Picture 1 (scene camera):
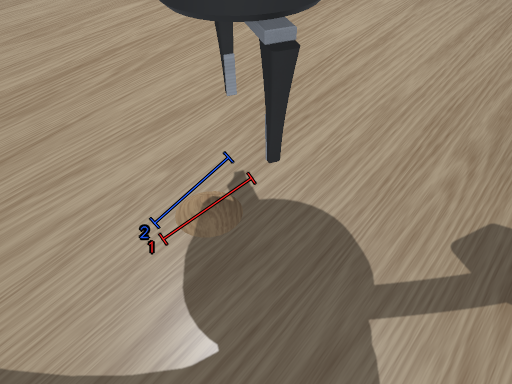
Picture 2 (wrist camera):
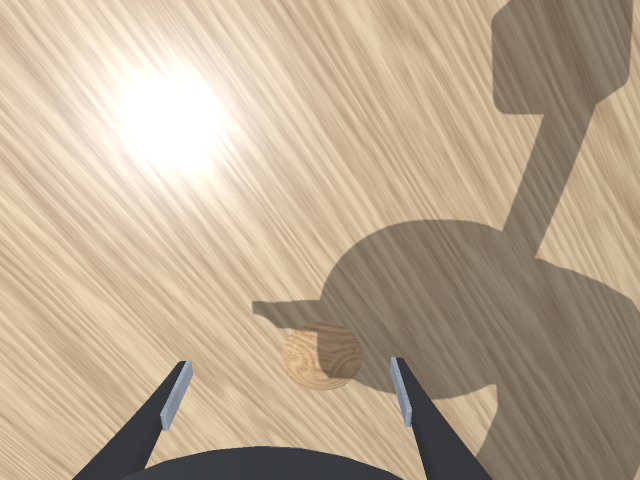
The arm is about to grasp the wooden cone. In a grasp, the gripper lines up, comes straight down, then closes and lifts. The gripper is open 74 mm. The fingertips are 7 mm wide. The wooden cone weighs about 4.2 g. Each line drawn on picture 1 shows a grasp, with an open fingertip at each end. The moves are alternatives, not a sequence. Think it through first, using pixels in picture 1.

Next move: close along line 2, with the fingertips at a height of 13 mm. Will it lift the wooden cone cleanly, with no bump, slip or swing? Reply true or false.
Open fingertips: [154, 223] and [228, 157]
Way in: clear.
Between the pads: nothing. They close 4 mm short of it.
Answer: false

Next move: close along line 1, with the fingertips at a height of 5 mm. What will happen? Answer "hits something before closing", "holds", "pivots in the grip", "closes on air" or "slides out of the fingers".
Open fingertips: [163, 239] and [251, 178]
Way in: clear.
The fingers overlap it by 7 mm from their tips.
They meet a corner or a slope.
That's too steep for friction to hold.
Answer: slides out of the fingers
